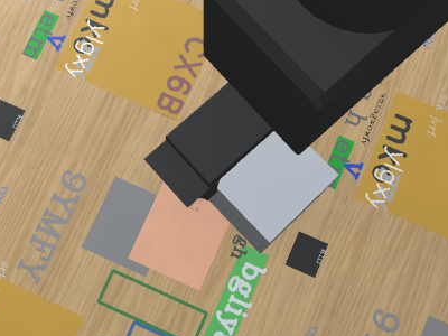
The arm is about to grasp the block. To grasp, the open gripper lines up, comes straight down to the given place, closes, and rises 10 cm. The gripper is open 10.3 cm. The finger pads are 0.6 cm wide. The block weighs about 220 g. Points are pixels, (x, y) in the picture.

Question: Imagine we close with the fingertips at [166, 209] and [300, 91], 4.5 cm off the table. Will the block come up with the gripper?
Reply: Yes.
